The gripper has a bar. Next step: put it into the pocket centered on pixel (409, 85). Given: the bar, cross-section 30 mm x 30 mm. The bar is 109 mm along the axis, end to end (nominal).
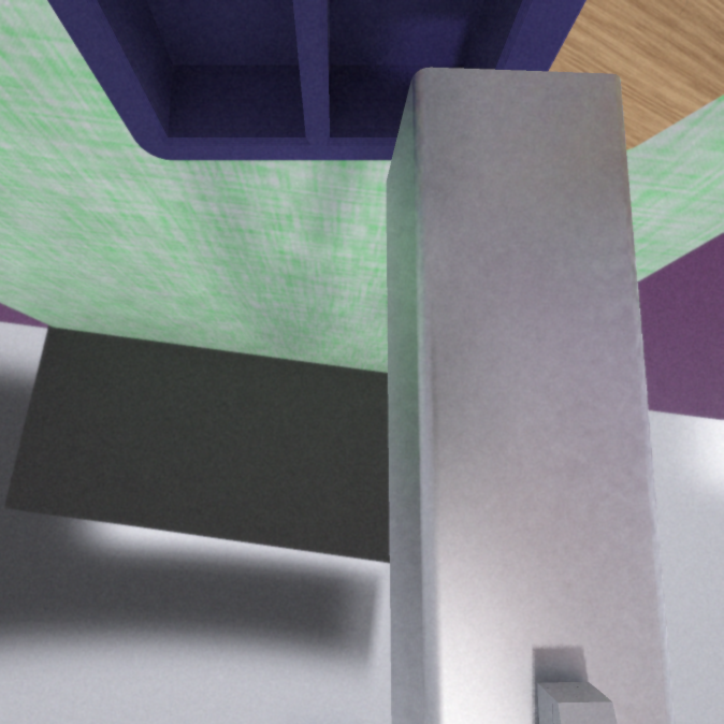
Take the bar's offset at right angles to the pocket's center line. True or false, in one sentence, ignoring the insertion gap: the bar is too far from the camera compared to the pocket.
False, it is not too far from the camera.
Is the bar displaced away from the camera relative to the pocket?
No
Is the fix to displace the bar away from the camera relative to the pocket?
Yes
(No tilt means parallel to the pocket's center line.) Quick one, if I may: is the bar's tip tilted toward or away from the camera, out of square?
Toward
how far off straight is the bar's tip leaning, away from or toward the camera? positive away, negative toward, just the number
-2.2°
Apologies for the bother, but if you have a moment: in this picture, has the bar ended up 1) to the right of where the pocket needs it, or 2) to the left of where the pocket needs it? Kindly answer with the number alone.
1
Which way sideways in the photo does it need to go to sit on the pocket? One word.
left
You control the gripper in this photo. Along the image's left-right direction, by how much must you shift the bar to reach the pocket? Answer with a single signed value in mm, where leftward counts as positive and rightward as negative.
+12.4 mm
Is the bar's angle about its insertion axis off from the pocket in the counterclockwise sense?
No.
